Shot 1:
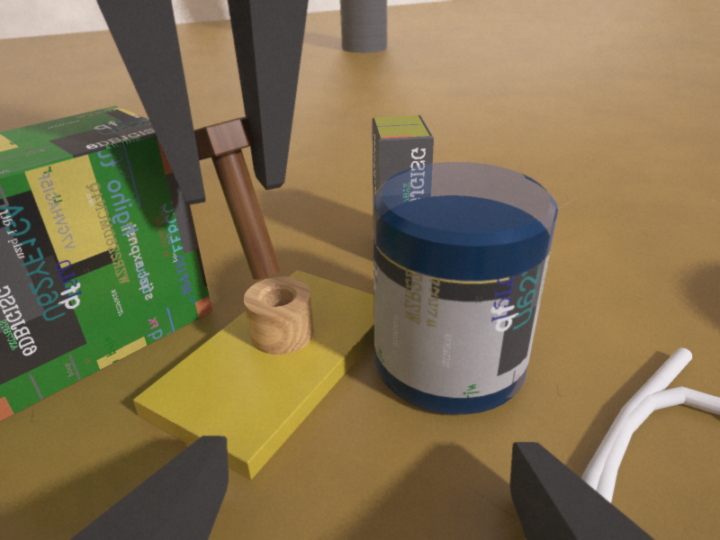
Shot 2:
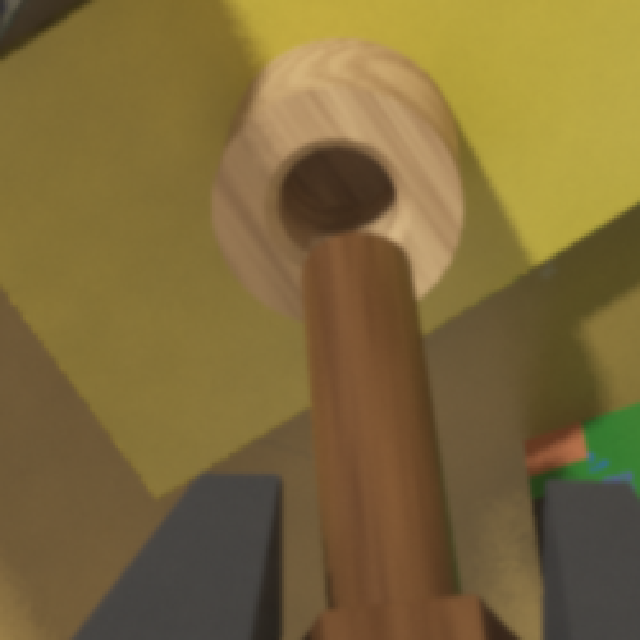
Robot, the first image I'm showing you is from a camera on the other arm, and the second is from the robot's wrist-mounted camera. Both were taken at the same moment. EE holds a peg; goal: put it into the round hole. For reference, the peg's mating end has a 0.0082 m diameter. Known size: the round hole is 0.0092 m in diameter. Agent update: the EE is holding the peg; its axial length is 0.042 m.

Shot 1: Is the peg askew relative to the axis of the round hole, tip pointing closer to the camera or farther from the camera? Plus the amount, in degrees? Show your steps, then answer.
If it were straight, the peg would be seen about 58° from end-on
It's seen about 76° from end-on
Its tail end leans 76 - 58 = 18° farther from the camera, so its tip points closer to the camera
=> closer, 18°
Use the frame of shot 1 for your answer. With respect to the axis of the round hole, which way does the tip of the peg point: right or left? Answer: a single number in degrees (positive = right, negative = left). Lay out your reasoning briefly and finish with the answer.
Tip at [266, 273]
30 mm back along its center line: [232, 170]
If it were straight, that would be at [252, 175]
The difference has a component of 20.8 px left
At about 3.89 px/mm, that's 20.8 / 3.89 = 5.3 mm
Its tail end leans asin(5.3 / 30) = 10° that way, so its tip points right
=> 10
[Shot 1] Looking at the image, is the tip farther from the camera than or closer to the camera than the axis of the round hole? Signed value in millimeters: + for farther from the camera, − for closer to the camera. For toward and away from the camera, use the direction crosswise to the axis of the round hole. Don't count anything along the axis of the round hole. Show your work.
Shot 1: tip at [266, 273], round hole at [277, 295]
Shot 2: tip at [356, 275], round hole at [337, 208]
Let g be the gap along the axis, d the offset away from shot 1's camera, and s the offset to the right in shot 1
s ≈ -2.2 mm
In shot 1 it looks 6.5 mm out along the axis: 0.82 g + 0.57 d = 6.5
In shot 2 it looks 4.6 mm out along the axis: 0.34 g + 0.93 d - 0.12 s = 4.6
Solving: g = 6.3 mm, d = 2.4 mm
=> 2.4
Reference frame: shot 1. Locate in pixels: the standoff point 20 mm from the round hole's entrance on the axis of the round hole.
[269, 234]
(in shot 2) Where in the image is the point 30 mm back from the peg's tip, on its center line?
[396, 613]
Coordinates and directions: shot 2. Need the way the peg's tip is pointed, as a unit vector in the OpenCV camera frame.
[-0.09, -0.50, 0.86]
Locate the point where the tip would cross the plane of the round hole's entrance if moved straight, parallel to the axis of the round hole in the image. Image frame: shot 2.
[358, 244]
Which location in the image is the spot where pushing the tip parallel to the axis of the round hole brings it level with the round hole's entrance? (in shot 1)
[268, 291]
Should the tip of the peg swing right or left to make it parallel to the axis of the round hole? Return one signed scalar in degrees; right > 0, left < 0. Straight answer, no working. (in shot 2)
7
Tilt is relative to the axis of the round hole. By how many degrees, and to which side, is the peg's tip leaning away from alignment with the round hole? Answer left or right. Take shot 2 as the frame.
7 degrees, left
